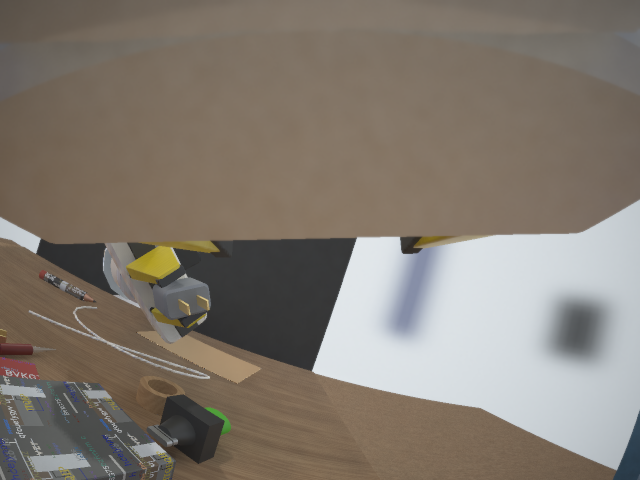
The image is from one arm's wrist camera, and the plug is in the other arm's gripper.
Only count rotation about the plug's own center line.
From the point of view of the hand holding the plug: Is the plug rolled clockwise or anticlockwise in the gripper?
anticlockwise
